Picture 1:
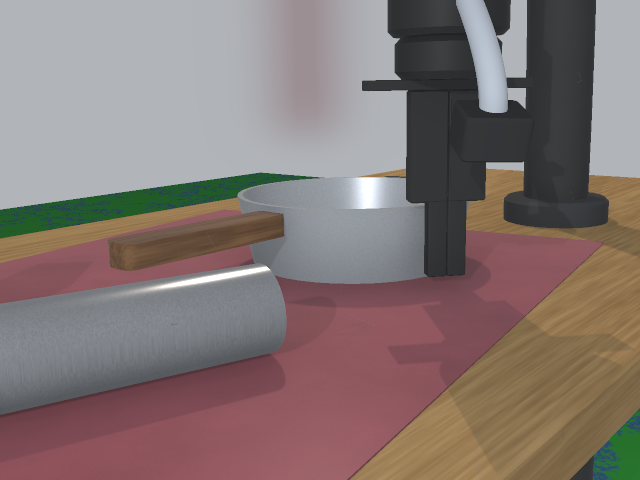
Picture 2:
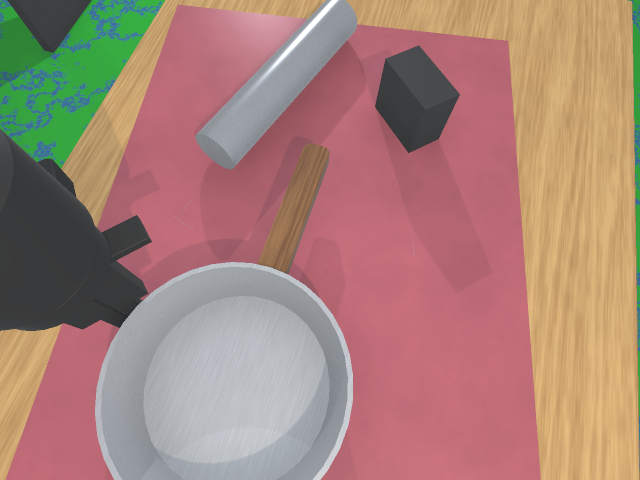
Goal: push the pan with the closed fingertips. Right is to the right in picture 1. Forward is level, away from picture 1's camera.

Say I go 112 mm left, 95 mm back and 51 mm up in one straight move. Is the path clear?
Yes
